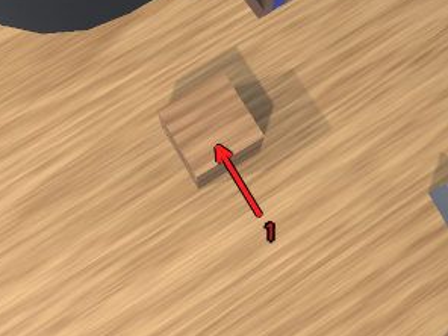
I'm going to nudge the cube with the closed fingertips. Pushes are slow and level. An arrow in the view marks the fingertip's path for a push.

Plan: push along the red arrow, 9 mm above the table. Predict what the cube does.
It slides along with almost no turn.
